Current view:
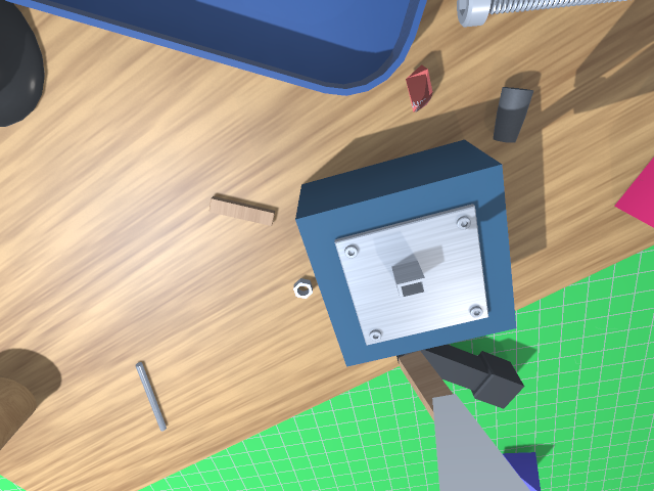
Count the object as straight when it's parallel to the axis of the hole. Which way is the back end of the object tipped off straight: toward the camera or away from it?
The back end is tipped toward the camera.

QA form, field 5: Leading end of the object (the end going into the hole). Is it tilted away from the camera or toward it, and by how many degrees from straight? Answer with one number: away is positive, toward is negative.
6°

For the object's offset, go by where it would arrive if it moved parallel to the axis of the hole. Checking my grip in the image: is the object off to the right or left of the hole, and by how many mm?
Left, 8 mm

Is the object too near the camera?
No

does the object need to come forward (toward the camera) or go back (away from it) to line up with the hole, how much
forward, 1 mm

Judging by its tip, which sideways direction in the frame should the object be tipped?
Right
